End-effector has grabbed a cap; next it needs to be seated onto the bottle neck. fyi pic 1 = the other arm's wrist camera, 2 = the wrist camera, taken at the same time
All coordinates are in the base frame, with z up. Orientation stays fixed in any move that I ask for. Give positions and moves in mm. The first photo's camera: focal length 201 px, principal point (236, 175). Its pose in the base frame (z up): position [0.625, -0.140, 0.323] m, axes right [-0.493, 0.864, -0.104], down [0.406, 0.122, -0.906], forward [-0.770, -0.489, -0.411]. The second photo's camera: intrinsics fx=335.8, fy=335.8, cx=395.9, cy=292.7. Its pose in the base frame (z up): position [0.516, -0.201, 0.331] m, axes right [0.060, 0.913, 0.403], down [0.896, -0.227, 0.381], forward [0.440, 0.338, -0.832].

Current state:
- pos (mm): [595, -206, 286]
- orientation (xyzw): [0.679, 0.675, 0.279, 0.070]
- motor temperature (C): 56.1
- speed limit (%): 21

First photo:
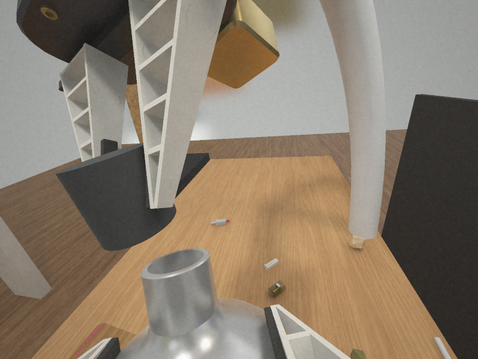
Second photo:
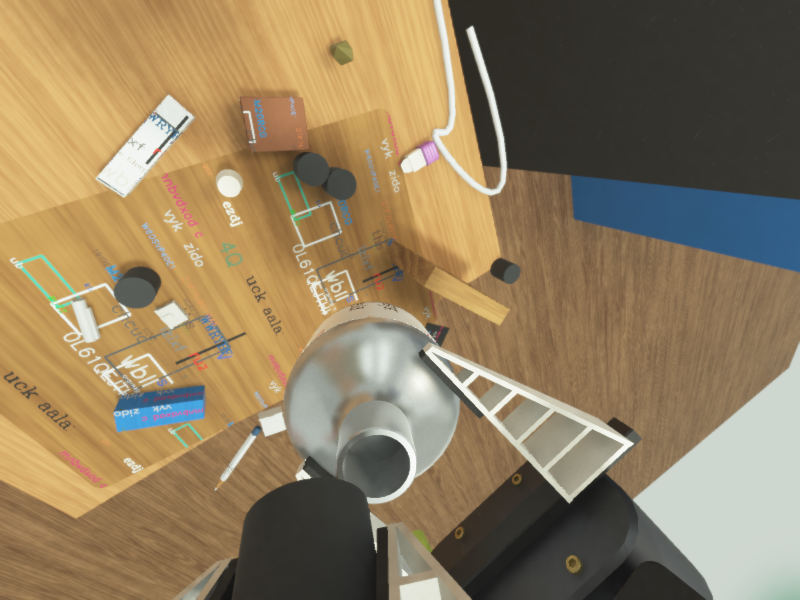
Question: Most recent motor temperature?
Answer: 56.1 C
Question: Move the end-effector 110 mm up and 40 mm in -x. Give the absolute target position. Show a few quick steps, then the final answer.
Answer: Now at [595, -206, 286]
Move by [-40, 0, 110]
x: 595 - 40 = 555
y: -206 + 0 = -206
z: 286 + 110 = 396
Final answer: [555, -206, 396]
